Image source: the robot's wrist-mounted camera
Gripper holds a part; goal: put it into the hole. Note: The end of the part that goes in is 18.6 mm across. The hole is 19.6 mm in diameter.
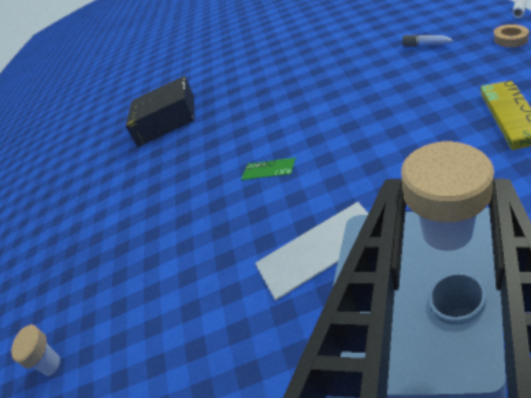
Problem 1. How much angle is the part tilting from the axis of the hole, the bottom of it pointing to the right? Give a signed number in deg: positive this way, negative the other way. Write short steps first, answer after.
Bottom at [447, 231]
20 mm back along its center line: [447, 184]
If it were straight, that would be at [440, 186]
The difference has a component of 7.4 px to the right
At about 3.47 px/mm, that's 7.4 / 3.47 = 2.1 mm
Its top leans asin(2.1 / 20) = 6° that way, so its bottom points to the left
Final answer: -6
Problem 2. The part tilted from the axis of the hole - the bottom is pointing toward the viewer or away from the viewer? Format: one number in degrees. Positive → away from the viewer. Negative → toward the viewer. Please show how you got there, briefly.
If it were straight, the part would be seen about 42° from end-on
It's seen about 43° from end-on
Its top leans 43 - 42 = 1° away from the viewer, so its bottom points toward the viewer
Final answer: -1
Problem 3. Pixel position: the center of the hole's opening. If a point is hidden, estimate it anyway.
[457, 295]
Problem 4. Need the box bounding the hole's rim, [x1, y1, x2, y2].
[431, 274, 482, 317]
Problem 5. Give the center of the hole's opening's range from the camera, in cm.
18.0 cm
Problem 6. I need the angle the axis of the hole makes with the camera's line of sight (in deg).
34
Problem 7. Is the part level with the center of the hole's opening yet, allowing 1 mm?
No
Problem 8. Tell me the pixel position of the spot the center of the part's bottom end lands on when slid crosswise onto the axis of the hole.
[446, 229]
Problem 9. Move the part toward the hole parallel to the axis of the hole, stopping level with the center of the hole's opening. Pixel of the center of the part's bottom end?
[457, 296]
